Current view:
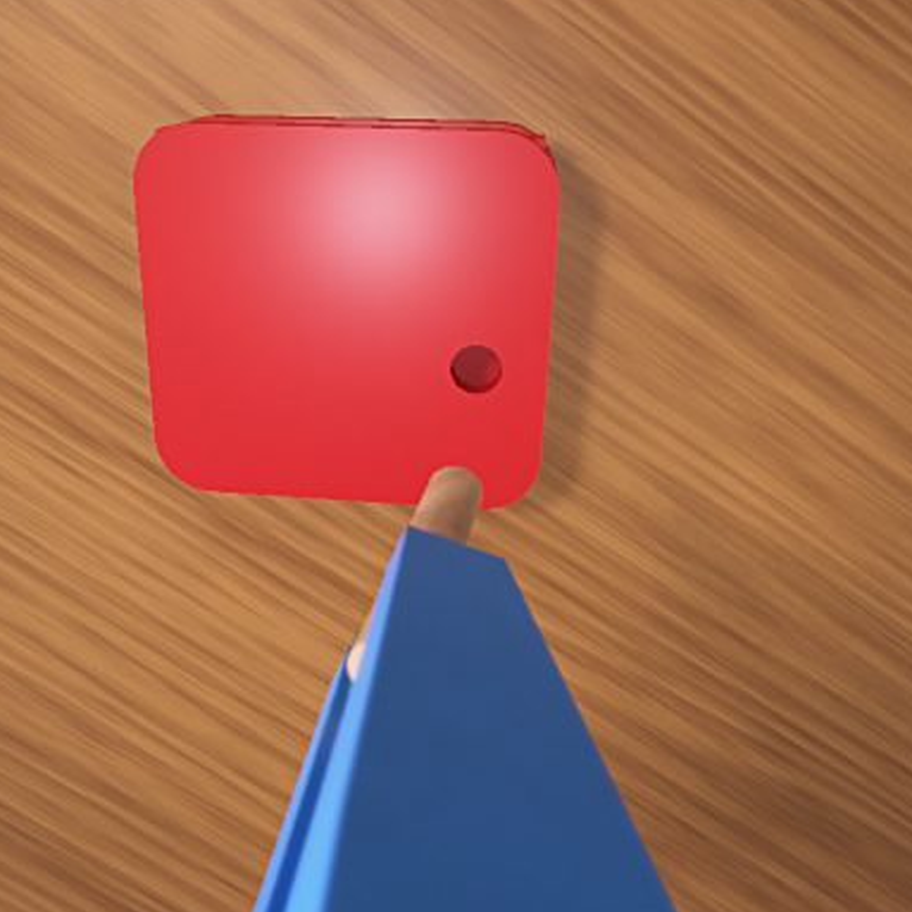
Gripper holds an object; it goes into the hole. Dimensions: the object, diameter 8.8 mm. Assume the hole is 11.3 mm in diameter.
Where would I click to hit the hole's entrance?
(476, 369)
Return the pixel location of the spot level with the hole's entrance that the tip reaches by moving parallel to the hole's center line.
(475, 366)
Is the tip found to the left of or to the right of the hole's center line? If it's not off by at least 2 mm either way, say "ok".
ok
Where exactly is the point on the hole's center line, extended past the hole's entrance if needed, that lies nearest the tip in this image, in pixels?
(456, 494)
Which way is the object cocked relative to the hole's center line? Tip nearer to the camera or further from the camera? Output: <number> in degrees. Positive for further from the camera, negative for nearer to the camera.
-4
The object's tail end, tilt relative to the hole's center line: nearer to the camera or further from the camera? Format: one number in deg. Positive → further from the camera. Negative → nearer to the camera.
4
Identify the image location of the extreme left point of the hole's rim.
(450, 365)
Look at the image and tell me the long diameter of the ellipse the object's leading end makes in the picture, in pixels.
55
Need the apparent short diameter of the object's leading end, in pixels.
47
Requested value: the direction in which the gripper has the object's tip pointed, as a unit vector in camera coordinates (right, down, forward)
[0.25, -0.43, 0.87]
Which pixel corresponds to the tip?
(455, 490)
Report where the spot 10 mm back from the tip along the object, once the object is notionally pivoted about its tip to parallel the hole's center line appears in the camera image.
(451, 518)
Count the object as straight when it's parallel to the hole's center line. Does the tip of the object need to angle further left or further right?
Further left
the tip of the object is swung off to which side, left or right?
right
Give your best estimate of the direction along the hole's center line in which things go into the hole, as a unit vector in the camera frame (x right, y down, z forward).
[0.13, -0.38, 0.92]
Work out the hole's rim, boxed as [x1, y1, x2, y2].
[450, 344, 502, 394]
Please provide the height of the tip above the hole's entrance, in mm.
63.3
